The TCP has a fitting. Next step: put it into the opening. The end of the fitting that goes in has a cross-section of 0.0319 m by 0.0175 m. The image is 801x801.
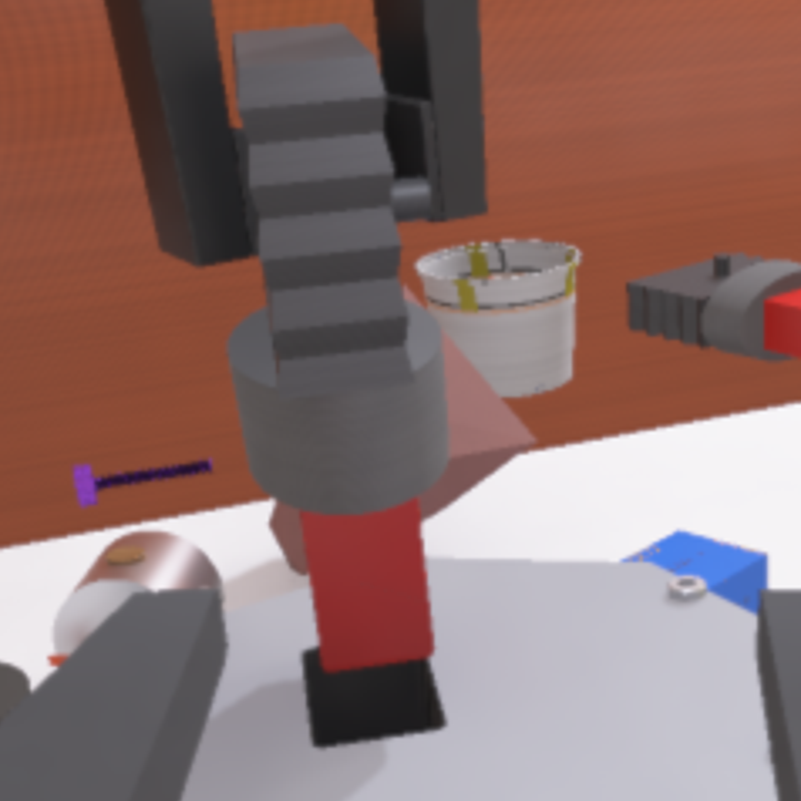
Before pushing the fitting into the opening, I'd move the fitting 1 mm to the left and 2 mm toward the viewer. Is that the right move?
Yes. It's already straight, so go ahead.
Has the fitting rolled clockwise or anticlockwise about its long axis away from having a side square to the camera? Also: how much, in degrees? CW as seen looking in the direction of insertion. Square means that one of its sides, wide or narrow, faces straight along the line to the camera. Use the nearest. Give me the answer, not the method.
anticlockwise, 2°
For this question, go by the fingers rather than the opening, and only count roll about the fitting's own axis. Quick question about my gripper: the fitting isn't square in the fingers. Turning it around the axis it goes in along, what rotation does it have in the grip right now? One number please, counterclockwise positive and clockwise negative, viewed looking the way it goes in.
-21°
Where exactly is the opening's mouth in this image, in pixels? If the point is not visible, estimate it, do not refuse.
(370, 686)
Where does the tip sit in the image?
(370, 623)
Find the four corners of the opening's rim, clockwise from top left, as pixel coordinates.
(300, 648), (421, 631), (448, 729), (311, 750)
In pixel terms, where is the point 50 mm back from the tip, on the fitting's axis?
(332, 321)
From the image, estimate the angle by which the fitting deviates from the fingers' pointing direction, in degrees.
0°
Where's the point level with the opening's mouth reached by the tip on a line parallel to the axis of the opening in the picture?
(378, 679)
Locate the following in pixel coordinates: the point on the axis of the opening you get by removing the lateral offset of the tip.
(362, 630)
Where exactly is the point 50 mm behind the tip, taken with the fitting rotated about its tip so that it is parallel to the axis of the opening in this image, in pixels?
(332, 321)
